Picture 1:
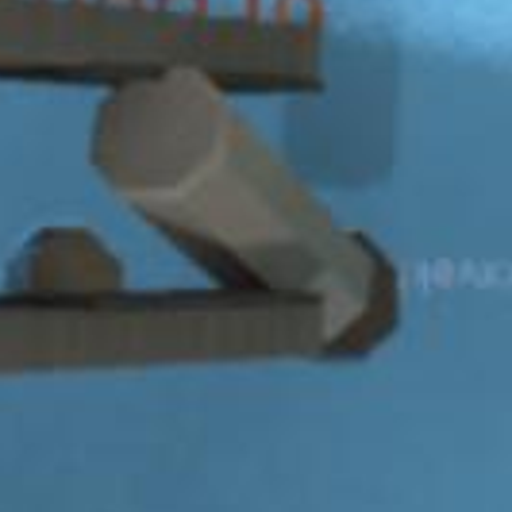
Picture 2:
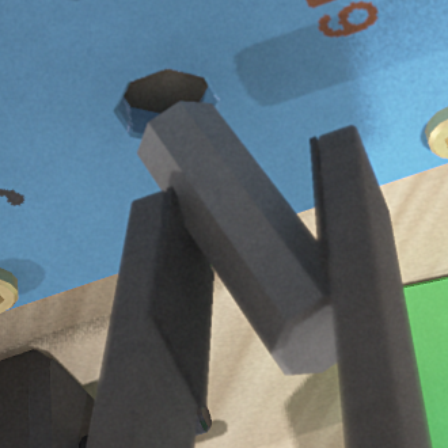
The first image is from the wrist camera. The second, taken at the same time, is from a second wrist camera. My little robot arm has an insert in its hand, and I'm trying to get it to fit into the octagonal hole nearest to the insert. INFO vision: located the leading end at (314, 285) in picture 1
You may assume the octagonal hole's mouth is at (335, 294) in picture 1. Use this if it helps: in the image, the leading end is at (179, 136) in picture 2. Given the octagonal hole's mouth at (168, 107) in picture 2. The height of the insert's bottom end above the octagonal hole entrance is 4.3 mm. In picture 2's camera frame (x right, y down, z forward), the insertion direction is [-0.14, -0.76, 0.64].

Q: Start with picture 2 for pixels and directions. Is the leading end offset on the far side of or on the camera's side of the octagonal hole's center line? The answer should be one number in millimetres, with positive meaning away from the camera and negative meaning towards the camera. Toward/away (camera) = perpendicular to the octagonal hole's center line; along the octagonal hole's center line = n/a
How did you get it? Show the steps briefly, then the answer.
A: Picture 2: leading end at (179, 136), octagonal hole at (168, 107)
Picture 1: leading end at (314, 285), octagonal hole at (335, 294)
Let g be the gap along the axis, d the offset away from picture 2's camera, and s the offset to the right in picture 2
s ≈ 0.7 mm
In picture 2 it looks 2.9 mm out along the axis: 0.71 g + 0.7 d = 2.9
In picture 1 it looks 1.4 mm out along the axis: 0.34 g - 0.87 d - 0.37 s = 1.4
Solving: g = 4.3 mm, d = -0.2 mm
=> -0.2
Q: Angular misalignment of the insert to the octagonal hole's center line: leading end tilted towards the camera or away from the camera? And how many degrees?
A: 6° away
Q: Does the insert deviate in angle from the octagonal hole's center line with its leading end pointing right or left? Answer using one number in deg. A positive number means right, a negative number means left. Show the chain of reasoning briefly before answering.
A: Leading end at (179, 136)
20 mm back along its center line: (273, 267)
If it were straight, that would be at (201, 302)
The difference has a component of 75.4 px right
At about 11.47 px/mm, that's 75.4 / 11.47 = 6.6 mm
Its tail end leans asin(6.6 / 20) = 19° that way, so its leading end points left
=> -19
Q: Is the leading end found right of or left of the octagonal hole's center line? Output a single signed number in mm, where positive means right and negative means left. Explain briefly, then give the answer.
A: Leading end at (179, 136), octagonal hole at (168, 107)
Gap along the axis ≈ 4.3 mm
Pushed straight in, it lands at (175, 104)
Its miss has a component of 7.4 px right
Scale that way ≈ 10.05 px/mm
Offset = 7.4 / 10.05 = 0.7 mm
=> 0.7
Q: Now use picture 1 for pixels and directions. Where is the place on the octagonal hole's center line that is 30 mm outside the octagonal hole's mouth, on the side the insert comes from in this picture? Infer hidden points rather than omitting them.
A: (169, 308)
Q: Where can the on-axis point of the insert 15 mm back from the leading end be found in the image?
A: (240, 212)
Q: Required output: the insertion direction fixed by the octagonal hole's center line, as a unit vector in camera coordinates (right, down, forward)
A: [0.17, -0.07, 0.98]
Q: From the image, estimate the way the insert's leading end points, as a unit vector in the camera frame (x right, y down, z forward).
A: [0.15, 0.27, 0.95]
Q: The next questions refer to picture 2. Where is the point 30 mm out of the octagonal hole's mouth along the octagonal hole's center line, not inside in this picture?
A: (199, 360)
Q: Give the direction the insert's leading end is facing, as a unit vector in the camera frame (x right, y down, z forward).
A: [-0.45, -0.60, 0.66]
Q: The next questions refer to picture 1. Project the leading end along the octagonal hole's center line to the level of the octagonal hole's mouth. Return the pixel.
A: (334, 284)
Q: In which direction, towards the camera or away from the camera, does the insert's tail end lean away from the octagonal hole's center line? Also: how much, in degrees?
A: 2° towards
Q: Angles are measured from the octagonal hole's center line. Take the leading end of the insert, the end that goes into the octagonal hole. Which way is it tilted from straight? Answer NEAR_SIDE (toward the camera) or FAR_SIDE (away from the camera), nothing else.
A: FAR_SIDE
